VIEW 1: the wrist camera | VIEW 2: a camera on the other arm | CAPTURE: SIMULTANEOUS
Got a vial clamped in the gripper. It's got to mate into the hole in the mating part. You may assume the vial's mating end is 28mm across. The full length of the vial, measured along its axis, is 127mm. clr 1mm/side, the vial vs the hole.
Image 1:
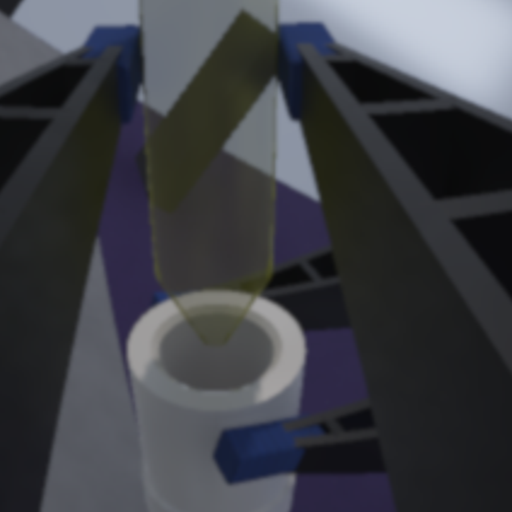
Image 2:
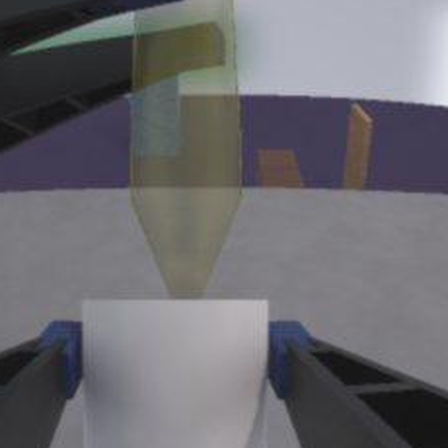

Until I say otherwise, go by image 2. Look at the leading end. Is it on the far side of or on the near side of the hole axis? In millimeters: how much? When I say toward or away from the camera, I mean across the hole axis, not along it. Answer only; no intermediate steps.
0.7 mm to the near side
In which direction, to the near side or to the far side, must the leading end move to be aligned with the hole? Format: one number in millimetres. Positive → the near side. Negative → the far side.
-0.7
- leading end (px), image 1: (215, 337)
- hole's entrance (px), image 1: (216, 345)
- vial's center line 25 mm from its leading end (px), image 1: (213, 267)
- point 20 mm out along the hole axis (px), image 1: (215, 290)
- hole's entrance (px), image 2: (175, 300)
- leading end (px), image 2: (186, 300)
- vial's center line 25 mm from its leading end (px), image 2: (185, 199)
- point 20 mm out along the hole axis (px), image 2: (175, 220)
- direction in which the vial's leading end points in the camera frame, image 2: [0.00, 1.00, -0.06]
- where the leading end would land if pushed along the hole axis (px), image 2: (186, 300)
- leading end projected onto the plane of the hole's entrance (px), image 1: (215, 338)
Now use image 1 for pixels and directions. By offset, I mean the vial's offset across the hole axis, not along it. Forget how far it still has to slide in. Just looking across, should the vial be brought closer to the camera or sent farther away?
closer
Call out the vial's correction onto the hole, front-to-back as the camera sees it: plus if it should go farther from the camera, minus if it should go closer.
-2.7 mm
